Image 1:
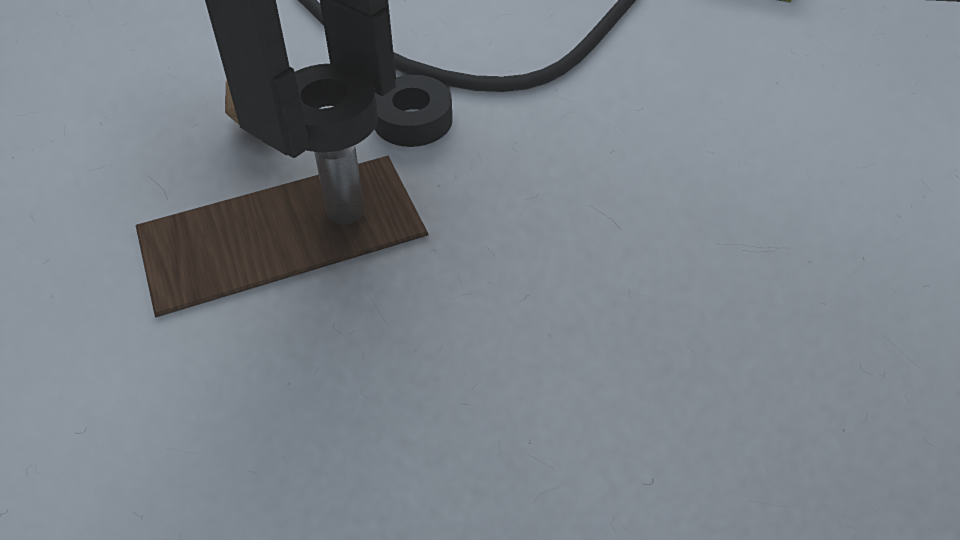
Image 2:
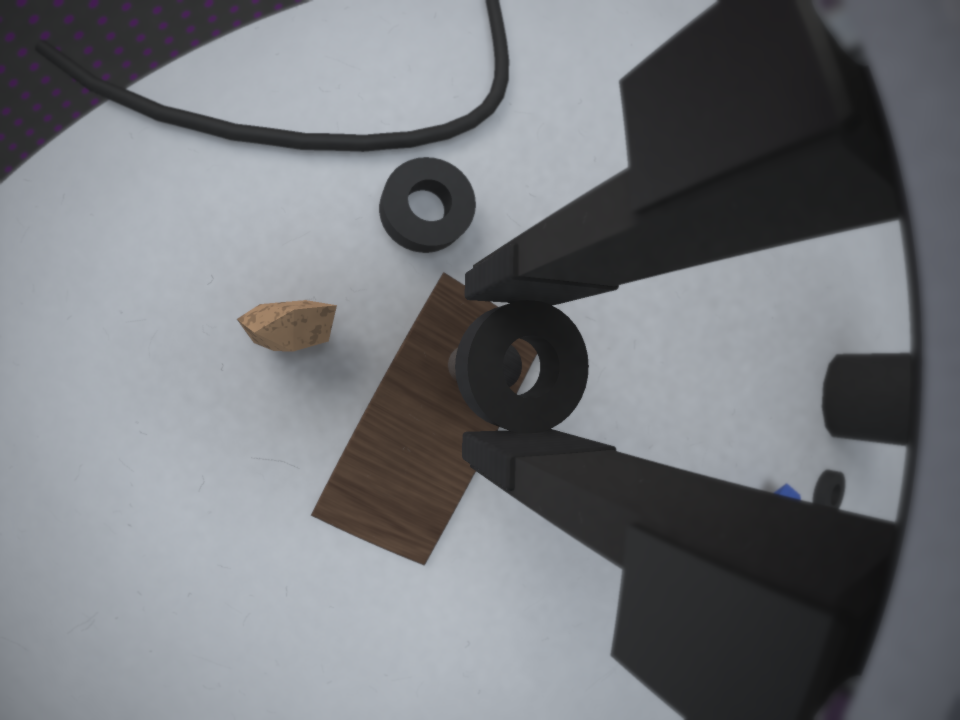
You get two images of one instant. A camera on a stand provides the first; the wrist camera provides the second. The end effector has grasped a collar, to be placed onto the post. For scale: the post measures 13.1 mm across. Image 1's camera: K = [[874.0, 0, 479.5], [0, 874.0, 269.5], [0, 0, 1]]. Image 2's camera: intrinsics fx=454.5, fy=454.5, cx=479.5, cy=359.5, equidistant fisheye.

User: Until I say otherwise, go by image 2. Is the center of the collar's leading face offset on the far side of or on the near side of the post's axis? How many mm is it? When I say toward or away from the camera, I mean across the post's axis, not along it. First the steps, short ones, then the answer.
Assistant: Image 2: leading end at [514, 366], post at [499, 365]
Image 1: leading end at [329, 120], post at [334, 145]
Let g be the gap along the axis, d the offset away from image 2's camera, and s the offset downward in image 2
s ≈ 0.2 mm
In image 2 it looks 3.6 mm out along the axis: 0.36 g + 0.93 d = 3.6
In image 1 it looks 7.8 mm out along the axis: 0.76 g - 0.51 d - 0.39 s = 7.8
Solving: g = 10.3 mm, d = -0.1 mm
Final answer: near side, 0.1 mm
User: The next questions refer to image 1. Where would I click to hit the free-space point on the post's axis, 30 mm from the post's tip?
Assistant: [320, 66]
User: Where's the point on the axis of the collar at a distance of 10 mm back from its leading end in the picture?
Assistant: [324, 94]
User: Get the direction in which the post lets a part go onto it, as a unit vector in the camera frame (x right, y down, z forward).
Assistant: [0.01, 0.66, 0.75]
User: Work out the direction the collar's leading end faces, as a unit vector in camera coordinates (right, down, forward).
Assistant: [0.01, 0.66, 0.75]
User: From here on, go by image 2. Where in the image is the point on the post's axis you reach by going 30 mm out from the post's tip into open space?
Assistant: [552, 366]
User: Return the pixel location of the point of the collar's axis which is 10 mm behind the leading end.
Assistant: [531, 366]
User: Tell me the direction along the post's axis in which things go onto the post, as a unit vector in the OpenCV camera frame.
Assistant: [-0.32, 0.00, 0.95]
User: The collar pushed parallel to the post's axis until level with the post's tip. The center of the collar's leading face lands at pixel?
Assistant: [499, 366]
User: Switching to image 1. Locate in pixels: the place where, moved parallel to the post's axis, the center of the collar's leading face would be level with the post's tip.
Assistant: [333, 145]
